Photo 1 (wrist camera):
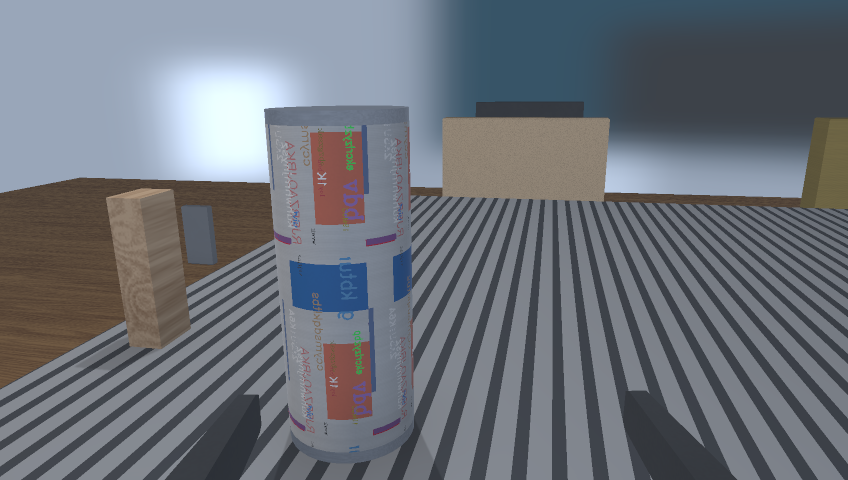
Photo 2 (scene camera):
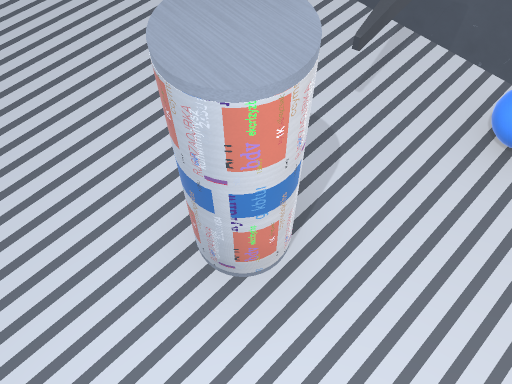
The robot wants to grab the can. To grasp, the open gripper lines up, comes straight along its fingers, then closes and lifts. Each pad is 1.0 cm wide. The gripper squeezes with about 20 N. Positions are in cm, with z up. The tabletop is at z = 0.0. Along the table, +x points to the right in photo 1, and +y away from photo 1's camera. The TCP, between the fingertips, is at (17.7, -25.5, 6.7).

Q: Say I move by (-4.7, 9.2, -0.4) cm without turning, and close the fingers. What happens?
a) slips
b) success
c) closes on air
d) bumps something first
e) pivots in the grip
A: b

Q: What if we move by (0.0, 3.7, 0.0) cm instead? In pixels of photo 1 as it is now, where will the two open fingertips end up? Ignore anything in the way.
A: (294, 342) and (582, 339)

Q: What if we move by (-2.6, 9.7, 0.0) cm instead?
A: (263, 277) and (477, 275)

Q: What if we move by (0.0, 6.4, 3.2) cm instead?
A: (305, 219) and (566, 217)

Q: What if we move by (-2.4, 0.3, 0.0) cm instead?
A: (164, 403) and (520, 399)

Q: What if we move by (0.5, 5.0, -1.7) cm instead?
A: (321, 370) and (582, 368)

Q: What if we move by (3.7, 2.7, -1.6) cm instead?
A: (417, 407) and (714, 404)
